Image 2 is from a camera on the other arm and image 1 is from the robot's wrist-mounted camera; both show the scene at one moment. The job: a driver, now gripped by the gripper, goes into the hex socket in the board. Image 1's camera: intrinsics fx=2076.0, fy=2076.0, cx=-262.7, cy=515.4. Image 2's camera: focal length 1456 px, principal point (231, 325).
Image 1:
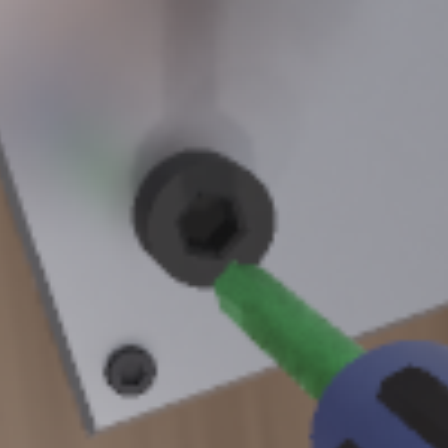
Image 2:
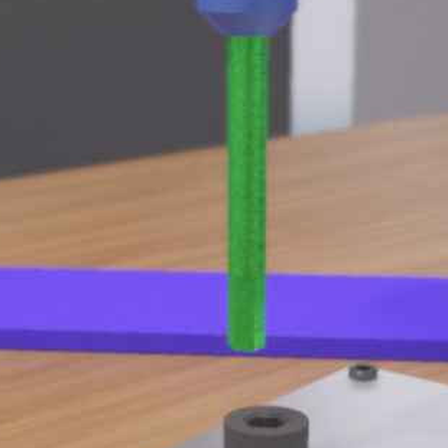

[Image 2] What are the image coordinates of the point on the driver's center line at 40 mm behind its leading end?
(247, 33)
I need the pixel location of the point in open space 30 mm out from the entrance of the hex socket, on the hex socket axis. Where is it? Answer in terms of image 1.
(305, 300)
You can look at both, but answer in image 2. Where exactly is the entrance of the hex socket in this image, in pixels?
(266, 419)
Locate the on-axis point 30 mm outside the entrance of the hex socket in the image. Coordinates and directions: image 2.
(268, 198)
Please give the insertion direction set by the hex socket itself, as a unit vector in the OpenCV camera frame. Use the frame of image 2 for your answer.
[0.00, 0.96, 0.29]
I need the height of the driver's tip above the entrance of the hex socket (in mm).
10.8 mm
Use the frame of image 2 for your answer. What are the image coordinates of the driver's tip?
(246, 346)
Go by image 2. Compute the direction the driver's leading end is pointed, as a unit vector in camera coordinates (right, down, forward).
[0.00, 0.96, 0.29]
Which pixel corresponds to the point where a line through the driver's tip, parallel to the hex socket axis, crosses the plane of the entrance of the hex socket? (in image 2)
(245, 424)
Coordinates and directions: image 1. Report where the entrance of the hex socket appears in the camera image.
(211, 225)
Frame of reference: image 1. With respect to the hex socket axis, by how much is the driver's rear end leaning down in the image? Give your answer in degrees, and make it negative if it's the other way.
0
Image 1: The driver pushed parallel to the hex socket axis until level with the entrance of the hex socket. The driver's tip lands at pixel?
(210, 261)
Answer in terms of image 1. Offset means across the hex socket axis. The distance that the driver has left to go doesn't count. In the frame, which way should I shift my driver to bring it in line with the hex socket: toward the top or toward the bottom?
top
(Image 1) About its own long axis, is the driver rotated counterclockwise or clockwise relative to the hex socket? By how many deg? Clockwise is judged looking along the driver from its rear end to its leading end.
Counterclockwise, 2°
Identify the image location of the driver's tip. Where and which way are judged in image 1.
(239, 288)
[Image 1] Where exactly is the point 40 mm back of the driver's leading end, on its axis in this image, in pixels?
(389, 418)
